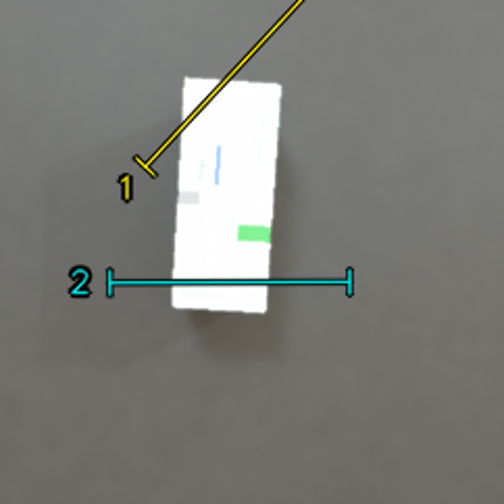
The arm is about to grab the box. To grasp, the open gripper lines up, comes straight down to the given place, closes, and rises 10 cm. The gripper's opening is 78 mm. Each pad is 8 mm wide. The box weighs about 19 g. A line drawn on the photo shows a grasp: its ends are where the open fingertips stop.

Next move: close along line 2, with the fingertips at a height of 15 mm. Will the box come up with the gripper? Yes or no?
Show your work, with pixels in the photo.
Open fingertips: [109, 282] and [349, 281]
Way in: clear.
The fingers overlap it by 31 mm from their tips.
Width at the pads: 26 mm
Once gripped, the pads press on it head-on.
Weight: about 19 g
Center of mass: [225, 202], 25 mm horizontally from the middle of where it's gripped
The pads can hold that.
Answer: Yes
